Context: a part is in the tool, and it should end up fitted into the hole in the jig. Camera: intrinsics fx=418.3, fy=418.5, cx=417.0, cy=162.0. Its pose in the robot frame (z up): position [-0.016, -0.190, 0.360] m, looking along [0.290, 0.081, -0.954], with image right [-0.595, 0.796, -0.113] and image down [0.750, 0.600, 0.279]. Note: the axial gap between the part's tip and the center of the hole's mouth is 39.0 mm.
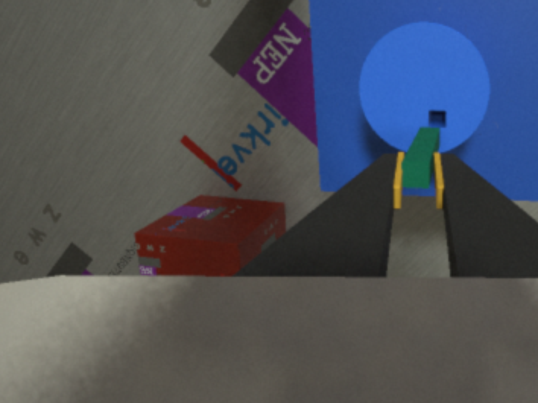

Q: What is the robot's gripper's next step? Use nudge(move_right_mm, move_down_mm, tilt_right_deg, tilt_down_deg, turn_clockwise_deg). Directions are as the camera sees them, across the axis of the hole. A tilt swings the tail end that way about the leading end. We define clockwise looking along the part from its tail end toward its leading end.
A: nudge(0.2, 0.1, 0, 0, 0)
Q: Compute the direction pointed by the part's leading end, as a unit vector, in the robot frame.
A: [0.00, 0.00, -1.00]
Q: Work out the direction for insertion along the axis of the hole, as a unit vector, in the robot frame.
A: [0.00, 0.00, -1.00]
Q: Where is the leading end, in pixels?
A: (429, 137)
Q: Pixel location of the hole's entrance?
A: (437, 119)
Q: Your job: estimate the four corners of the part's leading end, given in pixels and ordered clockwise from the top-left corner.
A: (419, 127), (440, 127), (439, 147), (419, 146)
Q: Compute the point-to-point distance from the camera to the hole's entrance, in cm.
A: 20.1 cm
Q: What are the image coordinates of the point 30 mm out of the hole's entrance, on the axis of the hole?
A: (432, 132)
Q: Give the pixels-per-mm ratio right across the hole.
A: 2.1
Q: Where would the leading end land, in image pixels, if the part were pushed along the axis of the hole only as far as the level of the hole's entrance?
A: (436, 119)
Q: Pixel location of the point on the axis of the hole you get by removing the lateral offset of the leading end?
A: (430, 137)
